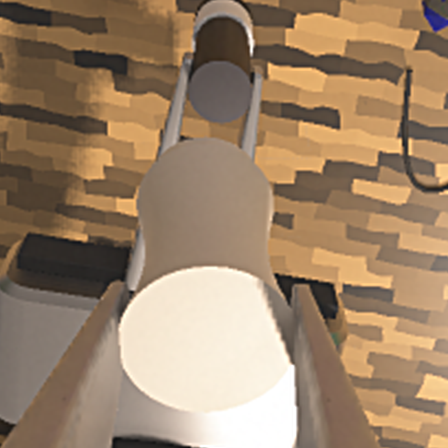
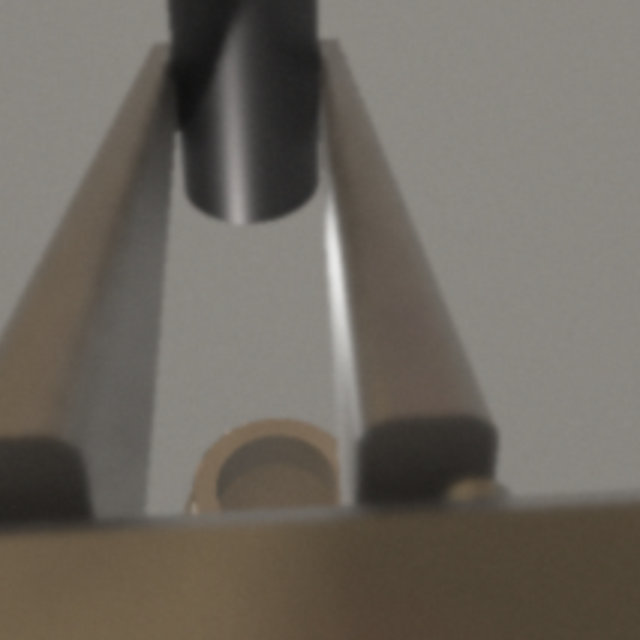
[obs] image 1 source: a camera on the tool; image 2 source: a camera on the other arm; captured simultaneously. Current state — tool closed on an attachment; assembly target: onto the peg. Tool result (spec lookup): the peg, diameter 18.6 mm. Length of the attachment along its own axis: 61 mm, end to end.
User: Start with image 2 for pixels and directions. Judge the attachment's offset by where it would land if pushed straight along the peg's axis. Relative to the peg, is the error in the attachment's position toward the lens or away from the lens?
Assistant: Toward the lens

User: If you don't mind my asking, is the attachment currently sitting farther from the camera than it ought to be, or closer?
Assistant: closer

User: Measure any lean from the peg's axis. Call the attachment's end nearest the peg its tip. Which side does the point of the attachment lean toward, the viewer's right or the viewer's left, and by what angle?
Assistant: The viewer's right, 2°

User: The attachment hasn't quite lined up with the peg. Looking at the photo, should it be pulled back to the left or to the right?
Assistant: It should be pulled back to the left.

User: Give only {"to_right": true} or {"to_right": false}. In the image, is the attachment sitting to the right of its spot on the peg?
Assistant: {"to_right": true}
